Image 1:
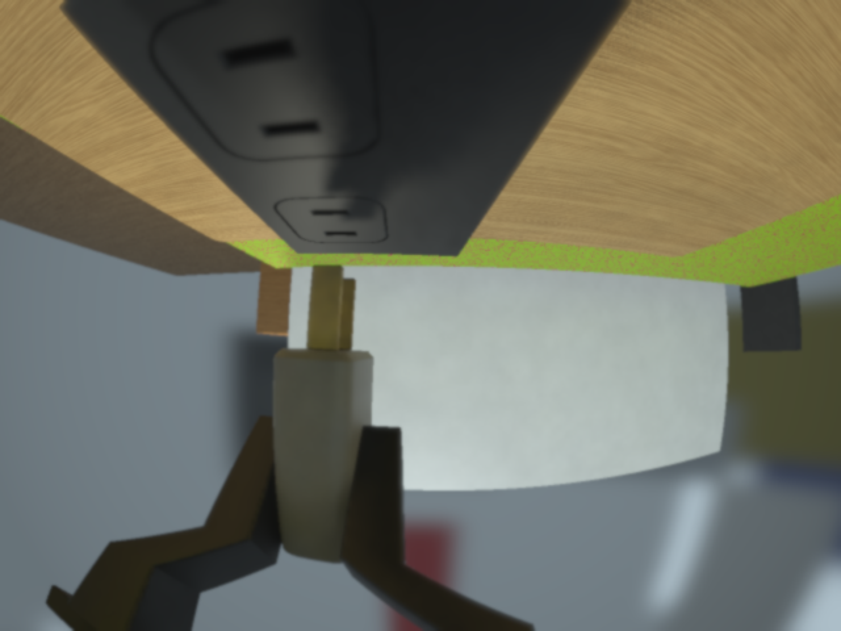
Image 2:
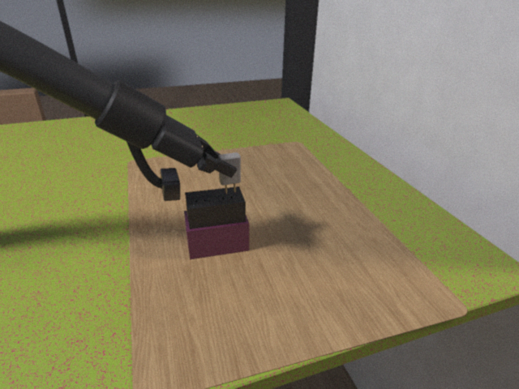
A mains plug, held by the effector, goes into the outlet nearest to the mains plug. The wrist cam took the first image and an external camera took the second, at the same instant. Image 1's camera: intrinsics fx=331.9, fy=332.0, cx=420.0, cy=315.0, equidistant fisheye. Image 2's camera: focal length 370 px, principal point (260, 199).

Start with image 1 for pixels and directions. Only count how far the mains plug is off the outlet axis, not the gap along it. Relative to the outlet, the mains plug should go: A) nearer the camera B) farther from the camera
A
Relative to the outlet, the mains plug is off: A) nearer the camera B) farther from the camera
B
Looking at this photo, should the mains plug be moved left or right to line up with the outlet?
It should be moved left.
